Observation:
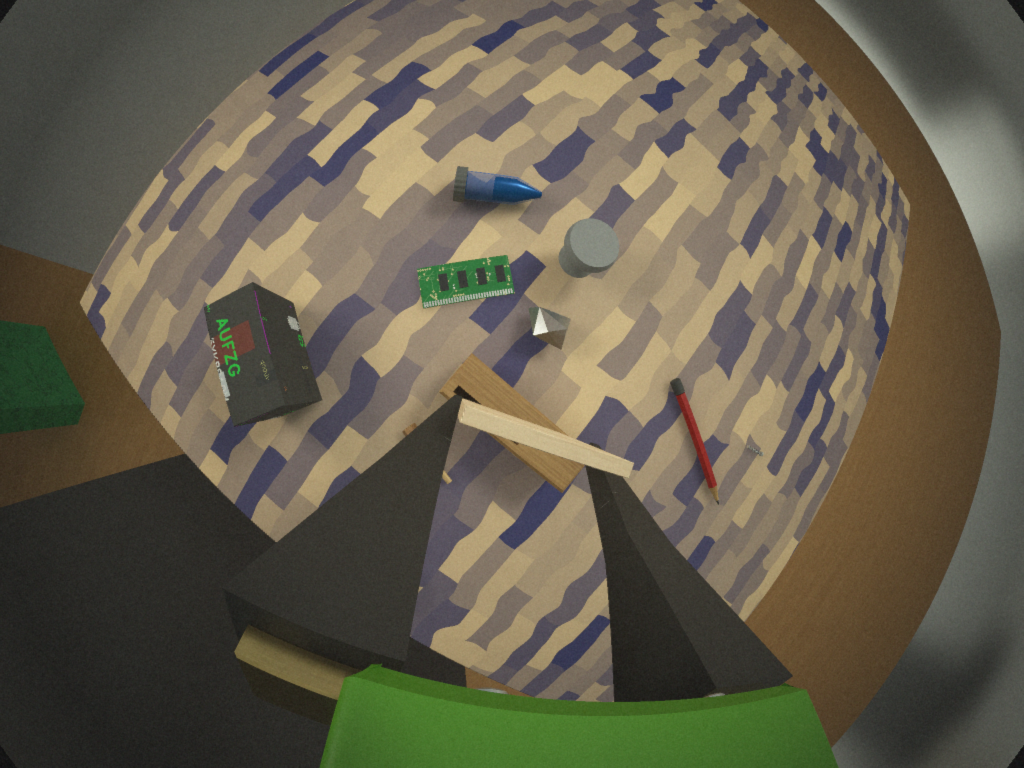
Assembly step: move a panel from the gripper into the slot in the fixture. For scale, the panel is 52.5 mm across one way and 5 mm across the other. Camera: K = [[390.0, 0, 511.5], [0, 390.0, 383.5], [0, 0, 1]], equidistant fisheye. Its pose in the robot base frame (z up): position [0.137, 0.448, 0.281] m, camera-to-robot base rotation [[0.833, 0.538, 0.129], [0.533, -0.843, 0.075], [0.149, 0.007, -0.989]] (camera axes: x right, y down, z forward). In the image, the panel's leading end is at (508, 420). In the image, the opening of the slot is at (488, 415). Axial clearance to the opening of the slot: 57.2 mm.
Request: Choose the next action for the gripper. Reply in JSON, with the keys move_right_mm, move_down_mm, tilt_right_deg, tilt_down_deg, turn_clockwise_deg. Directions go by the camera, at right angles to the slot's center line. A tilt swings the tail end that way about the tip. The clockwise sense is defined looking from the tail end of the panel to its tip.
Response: {"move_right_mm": -4.7, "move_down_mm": 2.9, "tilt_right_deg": -1, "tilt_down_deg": 1, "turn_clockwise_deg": 20}

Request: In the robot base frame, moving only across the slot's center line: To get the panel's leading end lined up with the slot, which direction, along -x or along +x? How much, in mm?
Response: -x, 2.4 mm

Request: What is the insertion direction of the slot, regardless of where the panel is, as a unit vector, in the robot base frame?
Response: [0.00, 0.00, -1.00]

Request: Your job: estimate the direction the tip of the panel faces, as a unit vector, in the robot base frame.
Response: [0.00, -0.02, -1.00]
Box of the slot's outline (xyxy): [452, 385, 522, 445]
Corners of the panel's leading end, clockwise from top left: (458, 396), (559, 432), (556, 442), (455, 406)
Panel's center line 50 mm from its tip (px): (529, 432)
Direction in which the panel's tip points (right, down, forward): [-0.16, 0.00, 0.99]
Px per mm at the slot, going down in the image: 1.6
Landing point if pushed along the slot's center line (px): (495, 411)
